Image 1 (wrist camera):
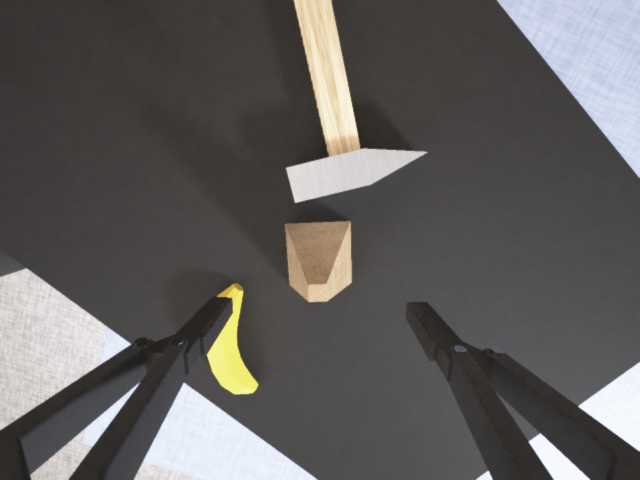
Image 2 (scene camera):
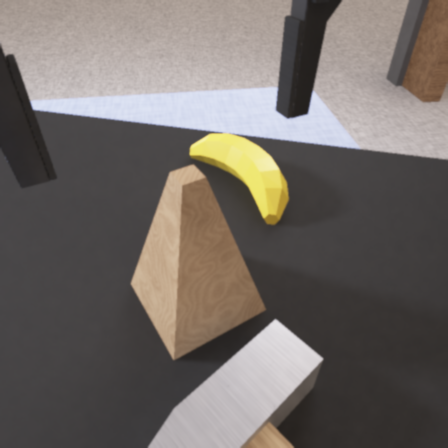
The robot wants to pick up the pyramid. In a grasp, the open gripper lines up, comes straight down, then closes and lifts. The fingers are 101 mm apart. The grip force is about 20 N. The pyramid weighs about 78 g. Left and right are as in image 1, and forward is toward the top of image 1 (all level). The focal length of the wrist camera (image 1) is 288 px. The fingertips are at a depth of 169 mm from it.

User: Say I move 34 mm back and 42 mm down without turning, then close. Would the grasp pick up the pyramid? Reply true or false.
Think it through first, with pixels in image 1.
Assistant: Open fingertips: (253, 321) and (387, 324)
Their height above the table: 63 mm
Way in: clear.
Between the pads: nothing. They close 17 mm to the side of it.
Answer: false
